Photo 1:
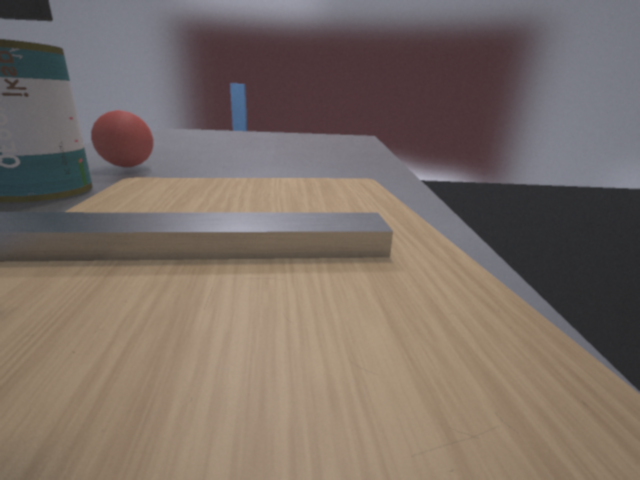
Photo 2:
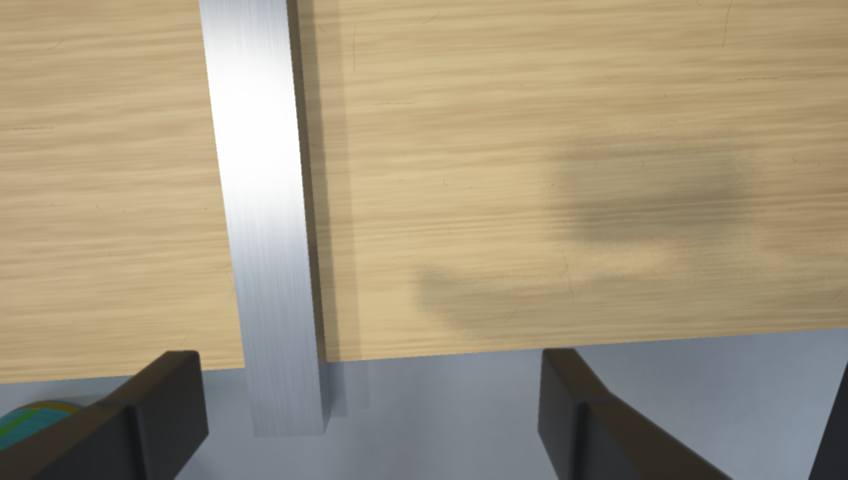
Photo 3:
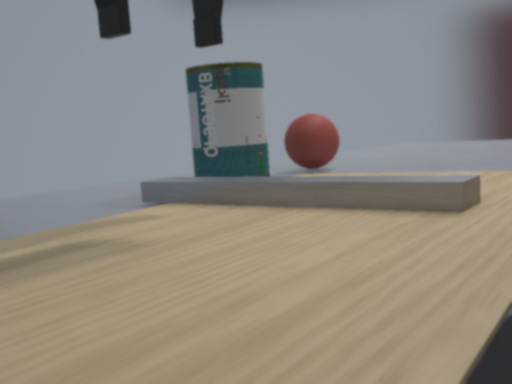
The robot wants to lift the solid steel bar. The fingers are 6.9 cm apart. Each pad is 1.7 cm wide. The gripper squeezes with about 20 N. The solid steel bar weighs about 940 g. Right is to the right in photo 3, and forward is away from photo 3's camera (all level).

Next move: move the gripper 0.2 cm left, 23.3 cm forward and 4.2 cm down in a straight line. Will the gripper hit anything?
Yes.
